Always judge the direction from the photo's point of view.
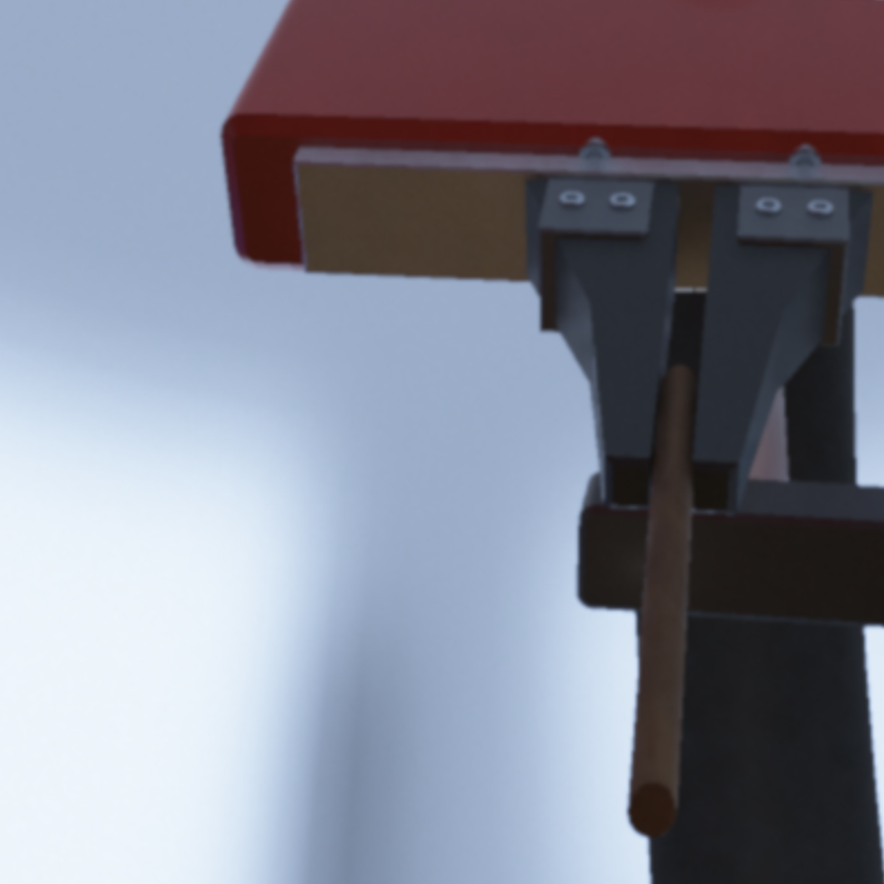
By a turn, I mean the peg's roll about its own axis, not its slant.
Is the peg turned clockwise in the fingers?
Yes
